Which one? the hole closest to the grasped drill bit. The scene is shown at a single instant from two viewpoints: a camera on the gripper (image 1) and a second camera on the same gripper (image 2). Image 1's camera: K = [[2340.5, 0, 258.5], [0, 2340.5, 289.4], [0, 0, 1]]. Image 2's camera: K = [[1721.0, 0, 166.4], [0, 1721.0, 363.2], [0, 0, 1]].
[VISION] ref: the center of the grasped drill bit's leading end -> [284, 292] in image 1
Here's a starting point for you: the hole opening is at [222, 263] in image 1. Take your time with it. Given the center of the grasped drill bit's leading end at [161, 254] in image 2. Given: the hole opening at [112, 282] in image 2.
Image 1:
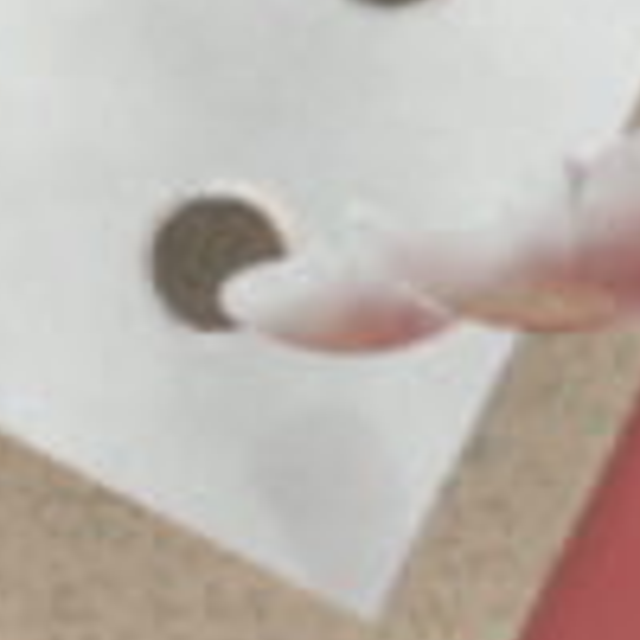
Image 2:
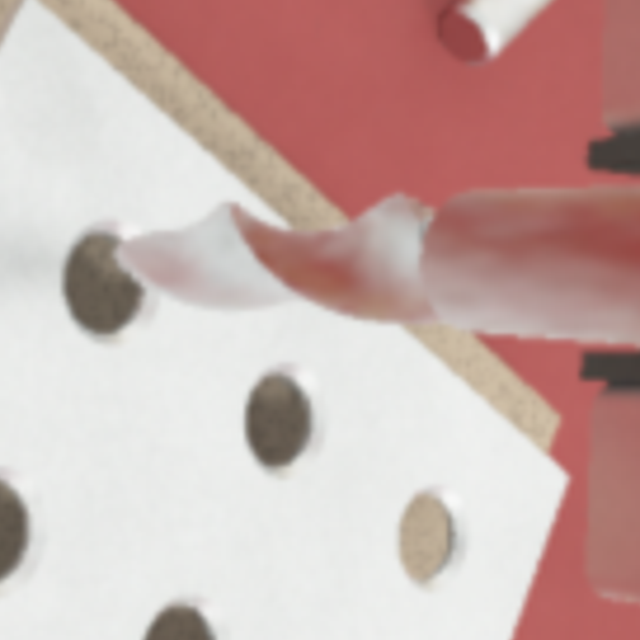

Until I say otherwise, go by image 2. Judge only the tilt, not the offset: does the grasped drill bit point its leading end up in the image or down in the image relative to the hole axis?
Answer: up
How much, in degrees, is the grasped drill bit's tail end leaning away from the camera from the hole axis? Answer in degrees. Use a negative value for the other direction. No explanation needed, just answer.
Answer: -11
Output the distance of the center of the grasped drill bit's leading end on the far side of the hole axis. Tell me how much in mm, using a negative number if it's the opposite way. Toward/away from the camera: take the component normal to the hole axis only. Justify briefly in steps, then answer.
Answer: Image 2: leading end at [161, 254], hole at [112, 282]
Image 1: leading end at [284, 292], hole at [222, 263]
Let g be the gap along the axis, d the offset away from image 2's camera, and s the offset downward in image 2
s ≈ -2.3 mm
In image 2 it looks 4.5 mm out along the axis: 0.62 g + 0.79 d + 0.01 s = 4.5
In image 1 it looks 3.9 mm out along the axis: 0.22 g - 0.97 d - 0.05 s = 3.9
Solving: g = 9.5 mm, d = -1.7 mm
=> -1.7
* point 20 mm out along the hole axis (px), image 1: [293, 258]
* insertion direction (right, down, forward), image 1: [-0.23, 0.00, 0.97]
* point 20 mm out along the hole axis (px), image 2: [258, 274]
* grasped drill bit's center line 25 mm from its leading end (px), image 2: [319, 257]
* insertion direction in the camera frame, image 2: [-0.64, 0.00, 0.77]
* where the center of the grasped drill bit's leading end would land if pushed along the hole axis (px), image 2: [95, 259]
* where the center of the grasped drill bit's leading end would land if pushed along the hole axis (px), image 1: [251, 293]
